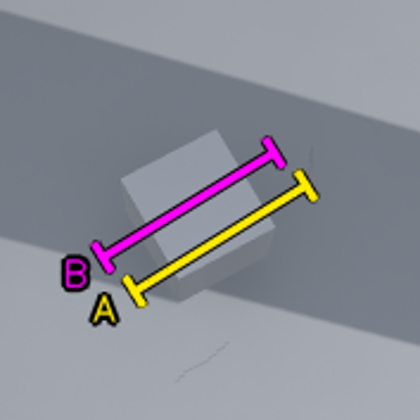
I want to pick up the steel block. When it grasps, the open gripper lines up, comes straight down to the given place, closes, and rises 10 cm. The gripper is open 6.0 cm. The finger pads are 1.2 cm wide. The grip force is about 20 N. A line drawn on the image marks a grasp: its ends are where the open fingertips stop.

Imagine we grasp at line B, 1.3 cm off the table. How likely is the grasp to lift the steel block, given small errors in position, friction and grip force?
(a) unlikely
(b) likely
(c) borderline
b
